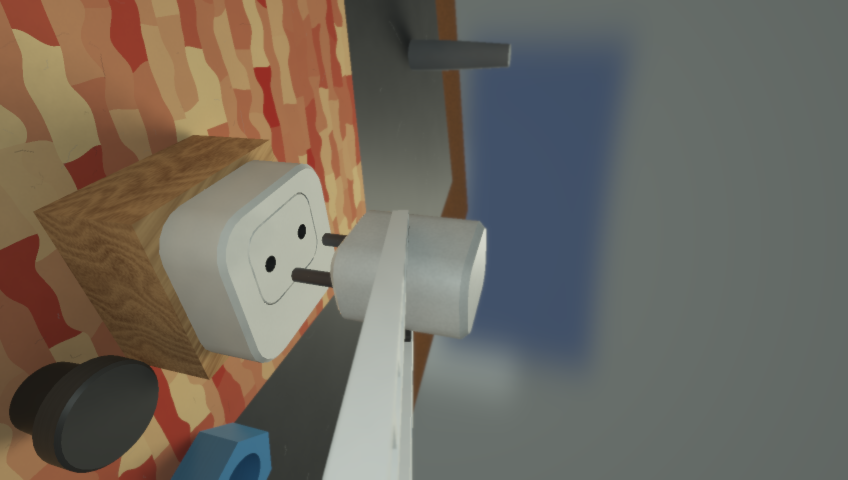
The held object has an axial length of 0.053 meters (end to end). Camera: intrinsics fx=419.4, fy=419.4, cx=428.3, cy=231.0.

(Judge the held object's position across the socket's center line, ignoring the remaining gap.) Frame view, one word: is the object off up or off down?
down
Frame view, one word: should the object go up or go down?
up
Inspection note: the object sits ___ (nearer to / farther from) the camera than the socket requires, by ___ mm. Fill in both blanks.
Nearer to, 3.2 mm
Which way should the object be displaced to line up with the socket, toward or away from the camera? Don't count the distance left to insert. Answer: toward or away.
away
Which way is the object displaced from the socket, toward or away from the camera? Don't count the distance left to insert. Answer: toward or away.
toward
